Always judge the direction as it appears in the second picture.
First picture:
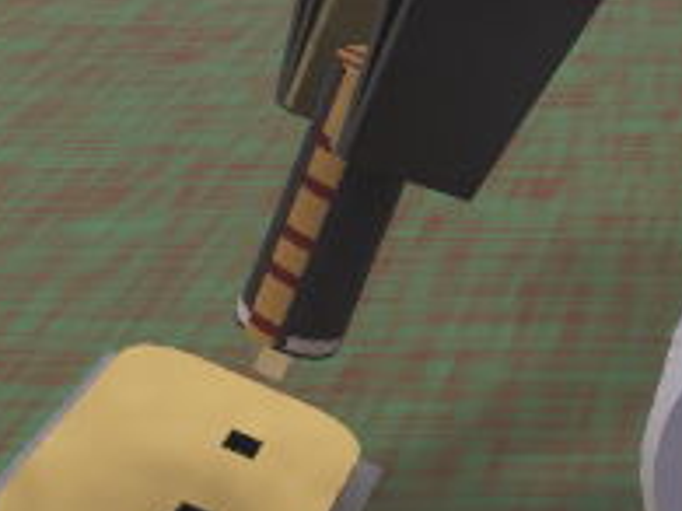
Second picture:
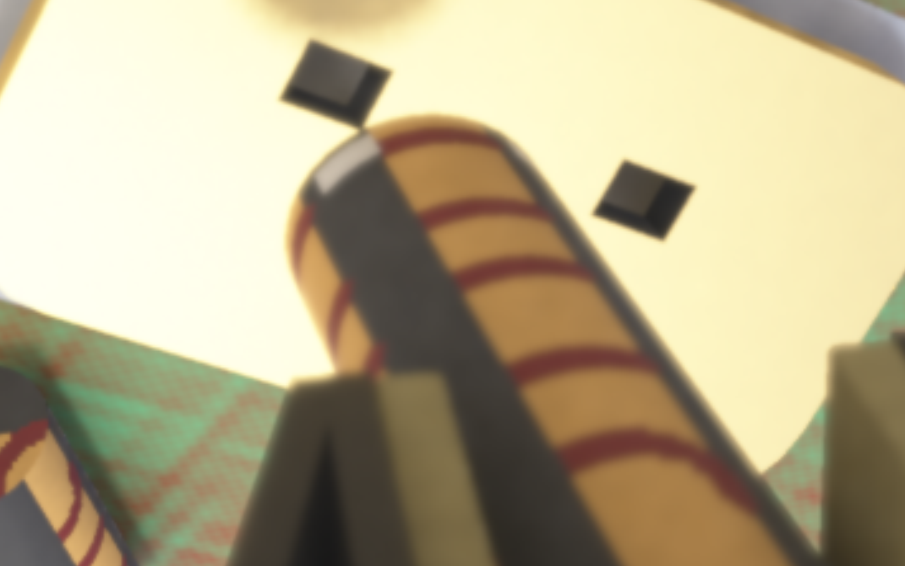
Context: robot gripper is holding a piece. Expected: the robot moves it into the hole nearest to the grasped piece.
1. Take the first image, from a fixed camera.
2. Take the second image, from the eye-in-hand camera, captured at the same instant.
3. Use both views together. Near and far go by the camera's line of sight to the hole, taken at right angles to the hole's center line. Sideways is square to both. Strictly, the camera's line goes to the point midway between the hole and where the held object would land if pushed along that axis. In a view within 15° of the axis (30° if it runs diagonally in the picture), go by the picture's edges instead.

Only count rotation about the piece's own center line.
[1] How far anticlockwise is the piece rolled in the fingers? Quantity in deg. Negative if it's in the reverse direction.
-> -30
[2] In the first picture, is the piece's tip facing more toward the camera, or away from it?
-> Away
